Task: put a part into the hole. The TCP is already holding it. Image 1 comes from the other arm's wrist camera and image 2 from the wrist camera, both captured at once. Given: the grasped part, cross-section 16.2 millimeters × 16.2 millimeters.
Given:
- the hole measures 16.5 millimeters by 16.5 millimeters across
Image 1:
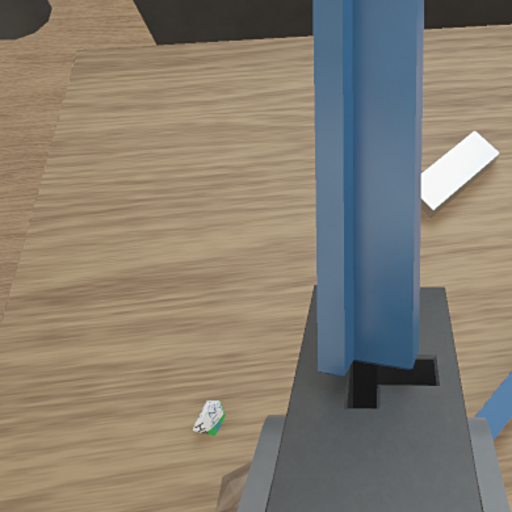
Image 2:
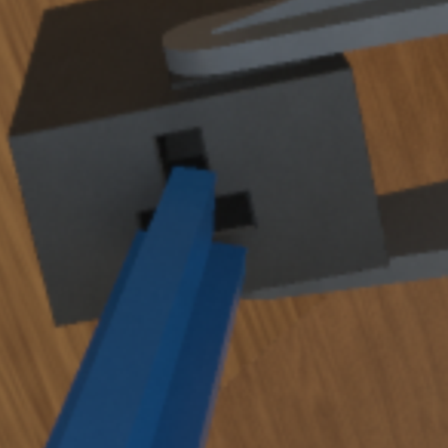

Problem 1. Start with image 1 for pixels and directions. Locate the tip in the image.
(374, 357)

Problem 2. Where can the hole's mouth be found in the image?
(392, 369)

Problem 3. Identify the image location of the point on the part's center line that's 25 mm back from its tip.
(374, 232)

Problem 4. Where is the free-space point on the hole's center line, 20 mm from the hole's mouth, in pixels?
(395, 283)

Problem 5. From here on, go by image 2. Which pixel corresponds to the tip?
(193, 216)

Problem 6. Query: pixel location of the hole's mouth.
(188, 185)

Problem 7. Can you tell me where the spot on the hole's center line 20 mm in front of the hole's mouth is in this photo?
(195, 246)

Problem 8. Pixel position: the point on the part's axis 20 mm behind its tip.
(169, 288)

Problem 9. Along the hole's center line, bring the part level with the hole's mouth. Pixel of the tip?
(192, 208)

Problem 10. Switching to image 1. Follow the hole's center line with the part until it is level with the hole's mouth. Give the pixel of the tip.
(373, 368)

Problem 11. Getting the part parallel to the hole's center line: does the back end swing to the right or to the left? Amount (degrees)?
1 degree right

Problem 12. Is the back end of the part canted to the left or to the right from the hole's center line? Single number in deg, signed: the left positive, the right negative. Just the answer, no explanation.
1

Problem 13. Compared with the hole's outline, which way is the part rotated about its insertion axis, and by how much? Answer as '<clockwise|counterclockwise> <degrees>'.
clockwise 15

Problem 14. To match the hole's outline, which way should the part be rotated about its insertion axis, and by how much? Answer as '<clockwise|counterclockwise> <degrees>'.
counterclockwise 15

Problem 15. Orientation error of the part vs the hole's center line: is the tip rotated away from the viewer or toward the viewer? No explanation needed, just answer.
toward

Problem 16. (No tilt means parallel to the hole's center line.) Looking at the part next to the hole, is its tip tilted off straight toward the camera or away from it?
Its tip is tilted off toward the camera.

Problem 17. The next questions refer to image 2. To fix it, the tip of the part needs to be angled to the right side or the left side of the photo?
It needs to be angled to the left side.

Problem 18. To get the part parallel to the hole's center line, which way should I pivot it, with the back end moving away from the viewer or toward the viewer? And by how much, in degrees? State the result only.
2 degrees toward

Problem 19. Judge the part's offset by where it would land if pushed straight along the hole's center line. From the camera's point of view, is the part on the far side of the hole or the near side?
The far side

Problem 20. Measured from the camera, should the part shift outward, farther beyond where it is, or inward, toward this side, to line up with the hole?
Inward
